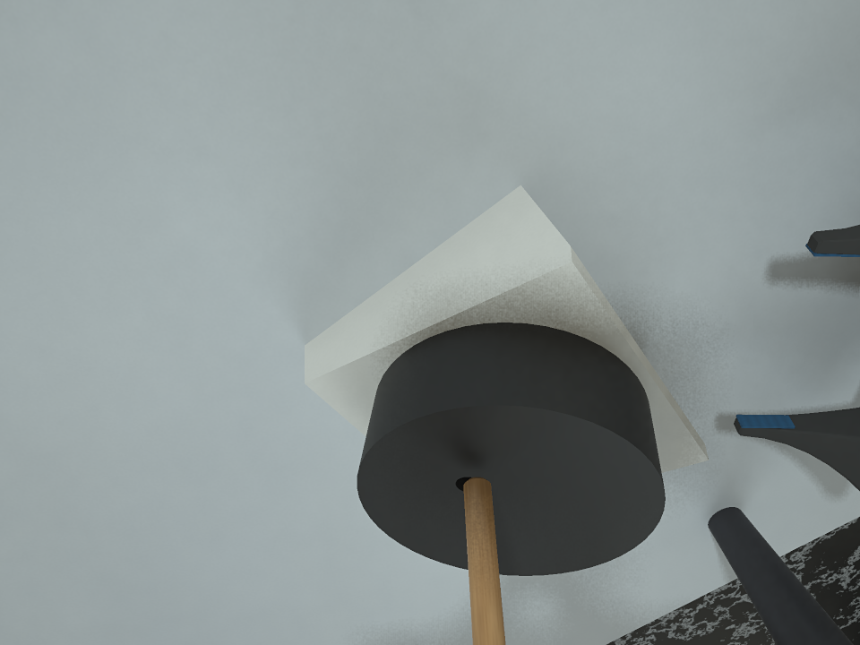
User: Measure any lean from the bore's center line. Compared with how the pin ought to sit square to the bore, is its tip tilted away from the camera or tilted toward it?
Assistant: Toward it

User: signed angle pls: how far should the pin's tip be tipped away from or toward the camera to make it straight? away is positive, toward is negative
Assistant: +3°

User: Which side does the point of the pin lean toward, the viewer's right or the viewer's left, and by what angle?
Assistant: The viewer's left, 7°

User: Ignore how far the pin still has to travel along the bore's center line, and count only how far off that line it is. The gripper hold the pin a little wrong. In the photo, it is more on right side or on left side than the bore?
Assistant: Right side

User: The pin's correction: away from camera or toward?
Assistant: Away from the camera.

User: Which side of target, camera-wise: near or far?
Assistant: Near.
